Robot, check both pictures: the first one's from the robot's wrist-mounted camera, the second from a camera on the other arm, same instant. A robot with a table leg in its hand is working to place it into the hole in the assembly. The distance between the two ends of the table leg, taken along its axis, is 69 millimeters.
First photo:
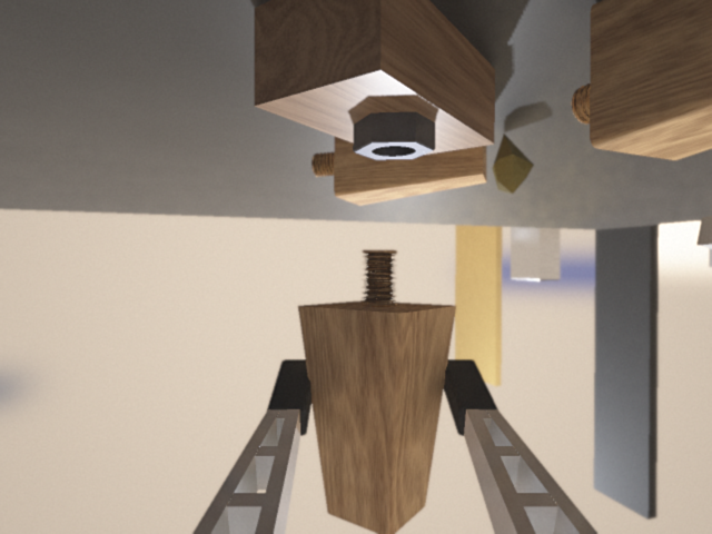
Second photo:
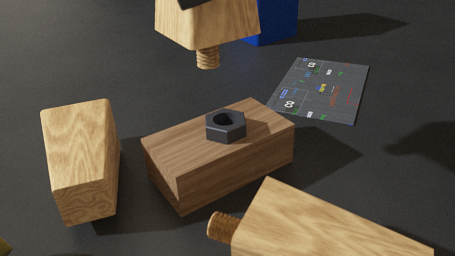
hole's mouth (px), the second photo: (225, 118)
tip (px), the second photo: (208, 65)
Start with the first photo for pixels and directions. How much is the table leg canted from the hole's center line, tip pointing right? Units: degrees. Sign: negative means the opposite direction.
0
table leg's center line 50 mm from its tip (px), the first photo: (377, 436)
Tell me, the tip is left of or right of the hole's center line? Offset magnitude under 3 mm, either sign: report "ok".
left
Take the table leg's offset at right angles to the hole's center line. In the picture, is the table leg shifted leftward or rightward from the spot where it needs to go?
It's shifted leftward.
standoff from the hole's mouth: 25.1 mm
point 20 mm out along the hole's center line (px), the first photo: (393, 229)
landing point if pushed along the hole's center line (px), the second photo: (212, 115)
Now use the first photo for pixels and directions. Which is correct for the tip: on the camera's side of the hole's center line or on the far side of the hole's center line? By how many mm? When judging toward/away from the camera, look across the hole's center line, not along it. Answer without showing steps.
far side, 5.9 mm
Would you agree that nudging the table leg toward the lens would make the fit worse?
No
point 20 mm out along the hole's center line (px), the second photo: (223, 78)
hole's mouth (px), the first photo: (393, 151)
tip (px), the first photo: (379, 250)
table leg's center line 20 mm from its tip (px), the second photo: (206, 17)
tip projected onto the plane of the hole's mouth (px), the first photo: (379, 156)
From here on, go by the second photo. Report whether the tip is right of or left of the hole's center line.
left
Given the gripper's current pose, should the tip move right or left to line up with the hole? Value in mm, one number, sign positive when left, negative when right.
-5.9
